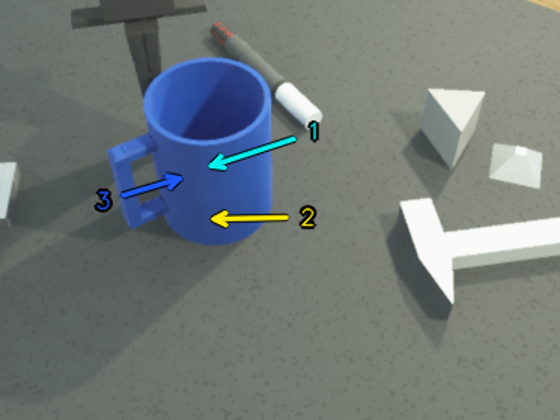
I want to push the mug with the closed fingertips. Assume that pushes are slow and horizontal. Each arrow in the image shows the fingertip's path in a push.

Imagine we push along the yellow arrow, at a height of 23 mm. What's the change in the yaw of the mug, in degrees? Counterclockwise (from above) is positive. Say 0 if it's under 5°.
-28
